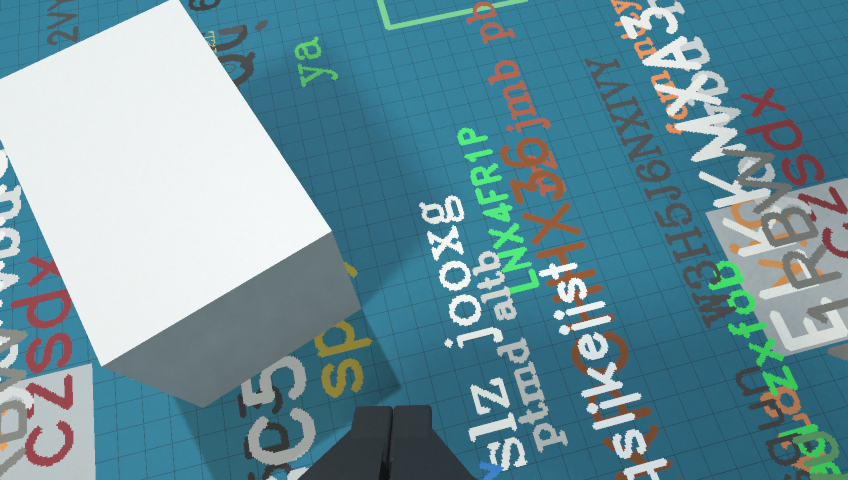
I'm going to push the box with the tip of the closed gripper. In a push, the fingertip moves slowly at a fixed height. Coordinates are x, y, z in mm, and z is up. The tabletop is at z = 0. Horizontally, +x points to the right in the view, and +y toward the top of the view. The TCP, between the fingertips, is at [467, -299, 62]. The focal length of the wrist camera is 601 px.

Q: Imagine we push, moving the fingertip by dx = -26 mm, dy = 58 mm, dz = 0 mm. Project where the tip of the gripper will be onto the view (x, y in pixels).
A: [309, 211]

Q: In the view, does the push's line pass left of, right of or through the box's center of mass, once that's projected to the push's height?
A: Right of it

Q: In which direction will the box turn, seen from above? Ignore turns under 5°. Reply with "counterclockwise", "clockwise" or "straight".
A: counterclockwise
